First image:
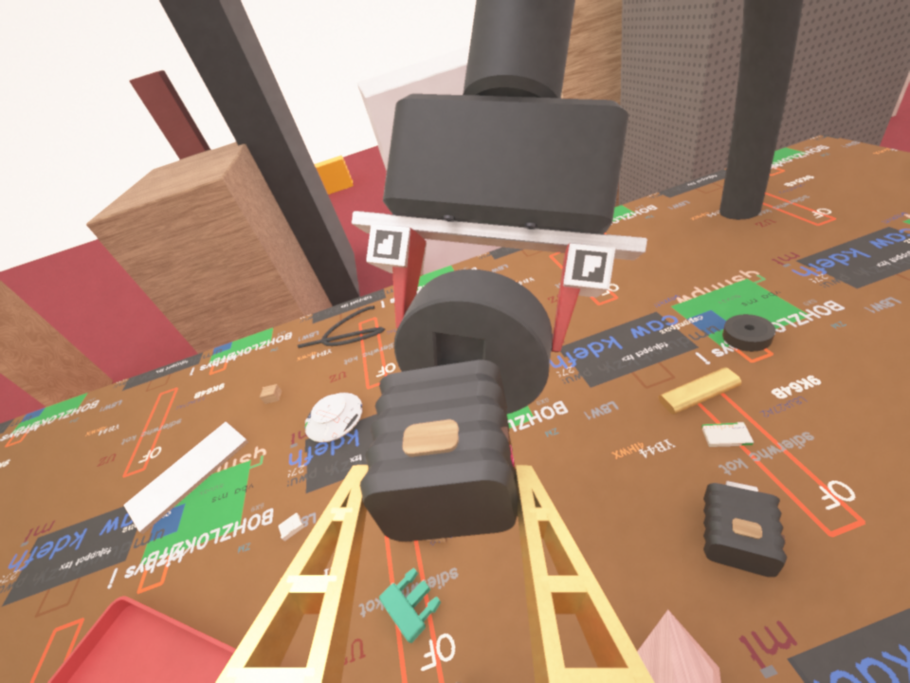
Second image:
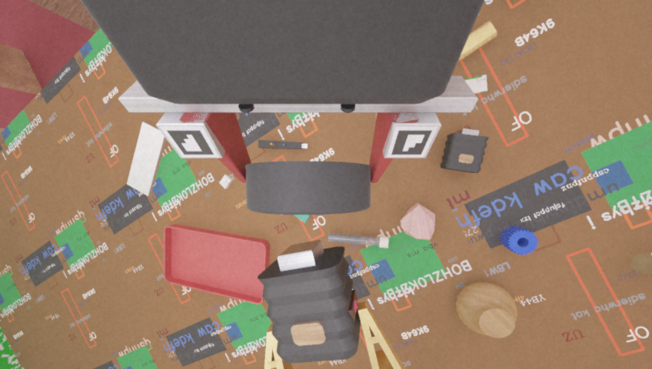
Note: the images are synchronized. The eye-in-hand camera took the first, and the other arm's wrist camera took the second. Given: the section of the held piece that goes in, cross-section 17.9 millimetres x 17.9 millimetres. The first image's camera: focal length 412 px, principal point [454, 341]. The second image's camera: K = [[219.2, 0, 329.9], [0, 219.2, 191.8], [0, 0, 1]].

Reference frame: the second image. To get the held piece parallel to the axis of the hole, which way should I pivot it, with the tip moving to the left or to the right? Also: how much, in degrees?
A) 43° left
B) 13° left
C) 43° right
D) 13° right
D
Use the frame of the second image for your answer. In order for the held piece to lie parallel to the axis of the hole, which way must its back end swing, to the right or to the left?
left
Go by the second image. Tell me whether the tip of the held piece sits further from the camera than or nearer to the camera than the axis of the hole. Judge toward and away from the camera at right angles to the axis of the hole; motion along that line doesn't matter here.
nearer
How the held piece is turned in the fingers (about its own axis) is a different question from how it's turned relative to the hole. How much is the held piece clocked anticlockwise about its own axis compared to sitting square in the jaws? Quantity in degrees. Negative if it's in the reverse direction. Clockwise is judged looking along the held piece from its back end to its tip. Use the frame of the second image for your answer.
12
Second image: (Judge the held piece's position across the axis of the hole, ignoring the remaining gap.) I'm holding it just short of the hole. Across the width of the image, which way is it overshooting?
To the left.
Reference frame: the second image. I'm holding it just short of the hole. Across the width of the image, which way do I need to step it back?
To the right.
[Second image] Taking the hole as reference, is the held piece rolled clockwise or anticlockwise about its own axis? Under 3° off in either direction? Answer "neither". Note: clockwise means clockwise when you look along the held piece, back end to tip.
anticlockwise
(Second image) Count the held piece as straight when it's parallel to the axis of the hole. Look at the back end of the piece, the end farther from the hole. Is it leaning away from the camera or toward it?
Toward it
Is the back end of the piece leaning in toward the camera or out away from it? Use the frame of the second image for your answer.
toward
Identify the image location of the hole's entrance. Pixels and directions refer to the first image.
[458, 356]
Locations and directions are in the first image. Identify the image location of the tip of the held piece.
[445, 383]
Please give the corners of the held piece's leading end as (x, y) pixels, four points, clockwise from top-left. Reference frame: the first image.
[416, 369], [463, 362], [472, 395], [428, 401]
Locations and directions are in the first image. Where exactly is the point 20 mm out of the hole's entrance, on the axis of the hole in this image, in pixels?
[446, 391]
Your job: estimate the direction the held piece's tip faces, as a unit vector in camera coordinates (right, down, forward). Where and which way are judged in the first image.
[0.00, -0.64, 0.77]
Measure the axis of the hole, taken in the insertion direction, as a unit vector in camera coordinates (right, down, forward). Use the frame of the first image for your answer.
[0.24, -0.62, 0.74]
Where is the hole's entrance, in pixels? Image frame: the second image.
[302, 207]
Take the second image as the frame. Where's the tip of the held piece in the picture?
[300, 247]
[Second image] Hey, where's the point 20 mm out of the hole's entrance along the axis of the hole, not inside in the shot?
[302, 245]
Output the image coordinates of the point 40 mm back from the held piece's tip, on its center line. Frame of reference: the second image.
[318, 321]
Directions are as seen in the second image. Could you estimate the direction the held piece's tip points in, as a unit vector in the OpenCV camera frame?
[-0.24, -0.97, -0.03]
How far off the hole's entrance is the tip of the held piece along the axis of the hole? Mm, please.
20.0 mm
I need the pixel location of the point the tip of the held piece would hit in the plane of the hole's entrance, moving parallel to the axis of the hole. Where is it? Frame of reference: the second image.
[300, 208]
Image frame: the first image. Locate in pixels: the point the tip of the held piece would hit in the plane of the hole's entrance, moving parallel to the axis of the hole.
[457, 348]
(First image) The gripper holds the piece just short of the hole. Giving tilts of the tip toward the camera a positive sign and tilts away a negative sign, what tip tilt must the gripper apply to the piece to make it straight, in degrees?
+4°
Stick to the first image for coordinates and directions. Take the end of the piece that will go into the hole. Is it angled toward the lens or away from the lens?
Away from the lens
